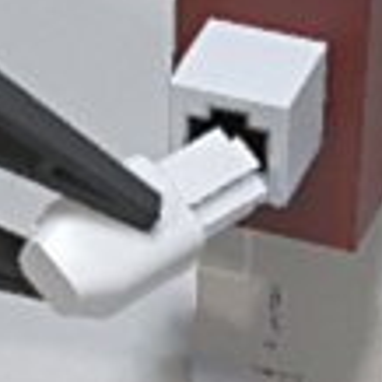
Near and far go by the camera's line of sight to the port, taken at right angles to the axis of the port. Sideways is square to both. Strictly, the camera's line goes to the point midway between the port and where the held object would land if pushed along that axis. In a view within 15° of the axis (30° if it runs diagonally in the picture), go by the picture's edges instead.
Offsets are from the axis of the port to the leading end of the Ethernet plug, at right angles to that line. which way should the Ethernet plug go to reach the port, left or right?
left
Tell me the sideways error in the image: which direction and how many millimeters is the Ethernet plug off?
Right, 3.0 mm
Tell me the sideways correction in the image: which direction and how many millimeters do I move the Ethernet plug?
Left, 3.0 mm
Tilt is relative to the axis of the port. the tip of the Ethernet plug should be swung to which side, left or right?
left
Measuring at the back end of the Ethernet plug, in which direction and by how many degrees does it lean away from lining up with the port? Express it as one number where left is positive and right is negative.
+22°
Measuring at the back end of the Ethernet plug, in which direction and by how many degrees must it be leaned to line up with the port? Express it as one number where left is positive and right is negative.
-22°
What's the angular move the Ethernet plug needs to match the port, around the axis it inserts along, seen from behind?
29 degrees counterclockwise
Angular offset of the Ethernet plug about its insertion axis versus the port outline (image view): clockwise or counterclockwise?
clockwise
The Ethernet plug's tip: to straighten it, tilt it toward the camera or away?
Away, by 12°.
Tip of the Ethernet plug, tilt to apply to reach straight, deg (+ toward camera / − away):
-12°
